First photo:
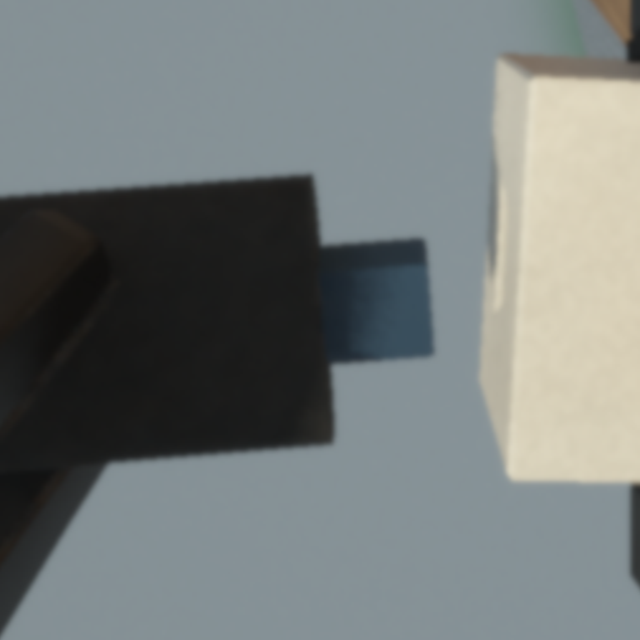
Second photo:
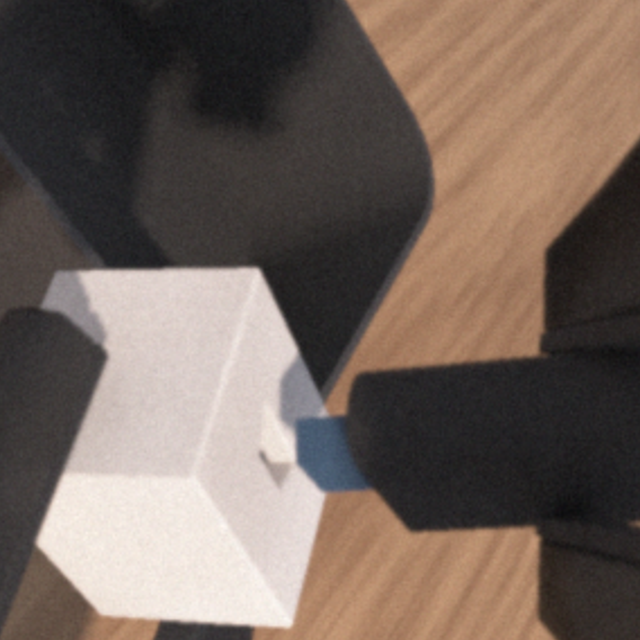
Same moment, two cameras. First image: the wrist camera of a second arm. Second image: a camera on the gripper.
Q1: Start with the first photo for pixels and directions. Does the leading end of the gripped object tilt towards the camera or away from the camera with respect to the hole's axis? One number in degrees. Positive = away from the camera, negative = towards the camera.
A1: -3
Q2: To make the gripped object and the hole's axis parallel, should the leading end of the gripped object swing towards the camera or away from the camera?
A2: away
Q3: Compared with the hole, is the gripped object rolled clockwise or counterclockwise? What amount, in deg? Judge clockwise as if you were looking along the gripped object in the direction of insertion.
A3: 5° counterclockwise
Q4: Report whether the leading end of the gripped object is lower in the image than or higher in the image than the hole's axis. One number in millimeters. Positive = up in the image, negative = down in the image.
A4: -3.4
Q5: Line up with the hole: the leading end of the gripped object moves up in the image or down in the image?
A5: up
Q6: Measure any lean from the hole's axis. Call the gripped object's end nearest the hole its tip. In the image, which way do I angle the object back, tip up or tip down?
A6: Tip down
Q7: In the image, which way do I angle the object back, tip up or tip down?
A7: Tip down
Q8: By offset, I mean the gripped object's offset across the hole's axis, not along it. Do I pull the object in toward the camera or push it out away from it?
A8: Push it out away from the camera, 1.9 mm.
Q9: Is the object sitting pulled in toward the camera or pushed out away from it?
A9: Pulled in toward the camera, 1.9 mm.
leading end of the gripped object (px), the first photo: (430, 300)
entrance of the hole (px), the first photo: (501, 252)
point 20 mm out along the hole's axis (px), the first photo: (204, 242)
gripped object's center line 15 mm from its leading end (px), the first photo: (204, 318)
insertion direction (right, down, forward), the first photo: [0.99, 0.03, 0.11]
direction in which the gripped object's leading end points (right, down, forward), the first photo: [1.00, -0.08, 0.06]
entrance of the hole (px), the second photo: (276, 453)
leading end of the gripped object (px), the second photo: (311, 460)
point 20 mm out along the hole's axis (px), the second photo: (496, 459)
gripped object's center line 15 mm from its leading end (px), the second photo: (478, 449)
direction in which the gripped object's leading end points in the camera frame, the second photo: [-0.94, 0.06, 0.35]
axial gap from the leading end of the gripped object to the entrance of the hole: 4.8 mm
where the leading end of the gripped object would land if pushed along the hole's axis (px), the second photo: (258, 459)
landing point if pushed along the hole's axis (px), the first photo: (502, 303)
